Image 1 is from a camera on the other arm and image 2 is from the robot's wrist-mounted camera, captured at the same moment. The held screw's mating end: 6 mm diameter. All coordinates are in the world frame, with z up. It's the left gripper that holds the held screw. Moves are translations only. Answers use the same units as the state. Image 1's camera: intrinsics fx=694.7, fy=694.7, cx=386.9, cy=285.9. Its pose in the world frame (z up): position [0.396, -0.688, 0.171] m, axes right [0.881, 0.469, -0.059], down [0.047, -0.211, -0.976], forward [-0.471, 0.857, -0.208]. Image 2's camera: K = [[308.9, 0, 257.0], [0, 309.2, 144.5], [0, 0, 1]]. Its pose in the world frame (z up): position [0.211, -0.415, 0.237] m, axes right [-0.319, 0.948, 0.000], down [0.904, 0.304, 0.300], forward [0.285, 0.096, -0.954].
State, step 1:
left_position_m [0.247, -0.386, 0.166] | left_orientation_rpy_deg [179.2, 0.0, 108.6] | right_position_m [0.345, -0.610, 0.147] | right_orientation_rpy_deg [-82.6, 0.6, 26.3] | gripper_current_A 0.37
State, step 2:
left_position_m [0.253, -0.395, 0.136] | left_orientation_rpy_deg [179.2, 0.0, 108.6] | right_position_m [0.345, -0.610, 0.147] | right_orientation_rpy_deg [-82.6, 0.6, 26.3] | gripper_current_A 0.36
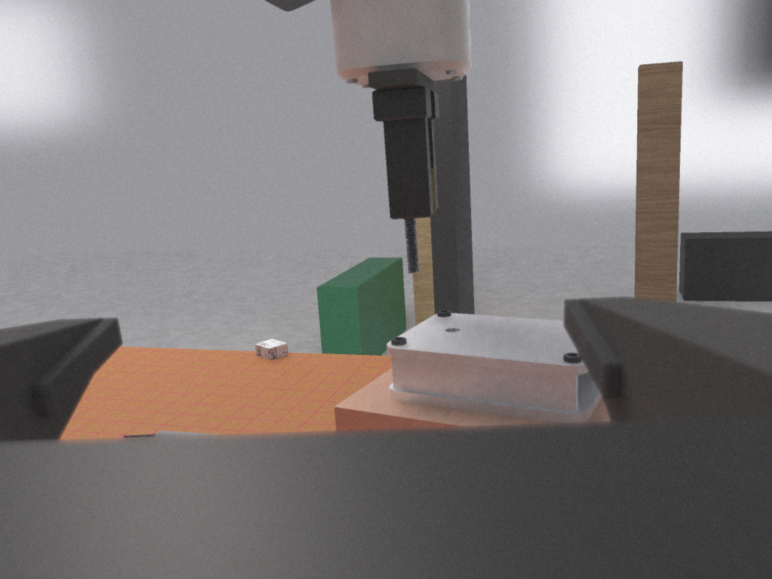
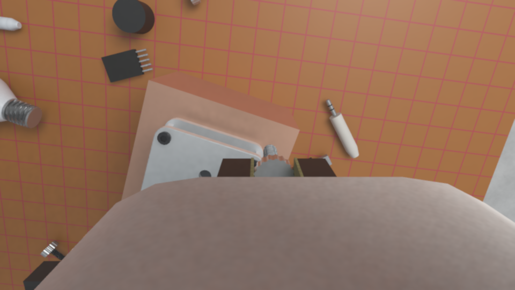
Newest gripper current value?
0.36 A

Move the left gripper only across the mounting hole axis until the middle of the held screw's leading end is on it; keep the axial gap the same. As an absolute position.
[0.283, -0.420, 0.136]

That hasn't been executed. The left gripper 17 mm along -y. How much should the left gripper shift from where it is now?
[0.000, -0.017, 0.000]

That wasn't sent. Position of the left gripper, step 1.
[0.247, -0.386, 0.166]

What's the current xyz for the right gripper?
[0.345, -0.610, 0.147]
